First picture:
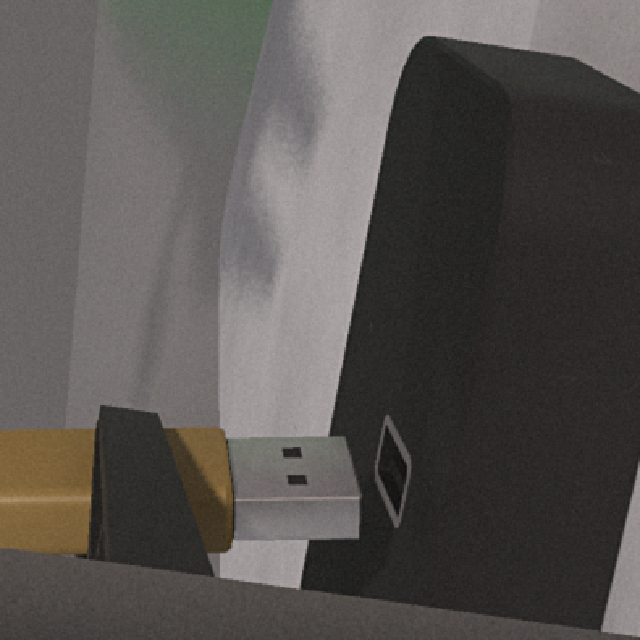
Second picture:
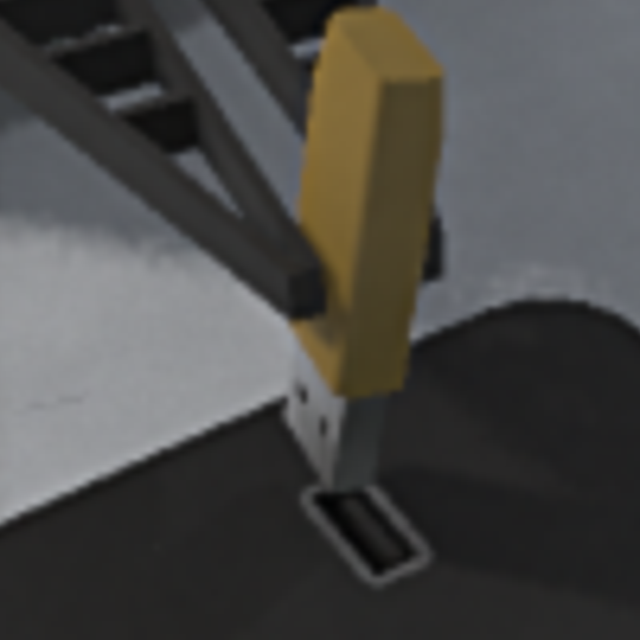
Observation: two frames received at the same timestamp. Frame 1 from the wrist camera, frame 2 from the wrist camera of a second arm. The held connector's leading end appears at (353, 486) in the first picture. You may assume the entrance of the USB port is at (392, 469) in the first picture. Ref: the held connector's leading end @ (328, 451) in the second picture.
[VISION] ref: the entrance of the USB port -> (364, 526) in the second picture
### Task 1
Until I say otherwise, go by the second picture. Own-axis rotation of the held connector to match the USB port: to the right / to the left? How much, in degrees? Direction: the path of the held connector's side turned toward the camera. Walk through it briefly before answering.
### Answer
Across its leading end, its midline runs from (306, 456) to (350, 447)
Matched to the USB port, that would run from (308, 458) to (348, 445)
So it's rolled about 8° to the left
Final answer: right, 8°
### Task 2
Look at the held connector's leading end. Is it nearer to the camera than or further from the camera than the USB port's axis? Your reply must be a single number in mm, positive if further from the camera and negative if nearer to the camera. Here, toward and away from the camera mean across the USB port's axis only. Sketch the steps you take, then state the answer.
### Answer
The second picture: leading end at (328, 451), USB port at (364, 526)
The first picture: leading end at (353, 486), USB port at (392, 469)
Let g be the gap along the axis, d the offset away from the second picture's camera, and s the offset to the right in the second picture
s ≈ -2.9 mm
In the second picture it looks 7.3 mm out along the axis: 0.69 g + 0.72 d + 0.01 s = 7.3
In the first picture it looks 3.4 mm out along the axis: 0.97 g - 0.15 d + 0.16 s = 3.4
Solving: g = 4.8 mm, d = 5.5 mm
Final answer: 5.5
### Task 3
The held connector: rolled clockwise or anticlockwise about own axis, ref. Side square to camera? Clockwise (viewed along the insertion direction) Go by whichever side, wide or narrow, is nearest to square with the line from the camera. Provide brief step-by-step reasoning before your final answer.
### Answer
Across its leading end, its midline runs from (306, 456) to (350, 447)
Square to the camera, that would run from (305, 448) to (352, 455)
So it's rolled about 27° anticlockwise
Final answer: anticlockwise
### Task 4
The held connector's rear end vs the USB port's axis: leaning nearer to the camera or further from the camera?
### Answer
further
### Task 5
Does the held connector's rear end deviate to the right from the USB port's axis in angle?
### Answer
yes
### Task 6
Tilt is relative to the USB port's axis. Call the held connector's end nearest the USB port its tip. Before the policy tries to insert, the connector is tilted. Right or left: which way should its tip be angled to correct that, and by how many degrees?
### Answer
Right, 9 degrees
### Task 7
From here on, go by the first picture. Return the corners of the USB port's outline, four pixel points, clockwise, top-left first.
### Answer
(386, 422), (408, 468), (398, 519), (377, 470)
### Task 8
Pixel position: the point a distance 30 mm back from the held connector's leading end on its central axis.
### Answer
(39, 490)
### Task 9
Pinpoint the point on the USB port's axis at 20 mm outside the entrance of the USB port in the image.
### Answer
(193, 440)
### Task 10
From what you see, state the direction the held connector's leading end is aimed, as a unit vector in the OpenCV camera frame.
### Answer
[1.00, -0.02, -0.01]
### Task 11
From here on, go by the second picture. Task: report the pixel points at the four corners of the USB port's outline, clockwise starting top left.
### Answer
(308, 497), (354, 476), (423, 556), (375, 578)
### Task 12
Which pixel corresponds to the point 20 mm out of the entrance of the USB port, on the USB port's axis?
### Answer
(354, 371)
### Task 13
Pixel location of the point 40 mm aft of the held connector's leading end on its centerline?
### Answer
(379, 93)
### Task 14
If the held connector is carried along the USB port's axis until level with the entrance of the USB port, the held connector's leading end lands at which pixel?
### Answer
(331, 487)
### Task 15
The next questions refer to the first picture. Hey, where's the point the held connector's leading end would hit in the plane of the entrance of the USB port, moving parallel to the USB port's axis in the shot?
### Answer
(403, 493)
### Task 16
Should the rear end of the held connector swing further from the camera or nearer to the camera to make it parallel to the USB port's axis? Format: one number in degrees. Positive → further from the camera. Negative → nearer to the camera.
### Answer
-5
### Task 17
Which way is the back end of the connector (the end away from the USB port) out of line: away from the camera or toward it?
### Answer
Away from the camera
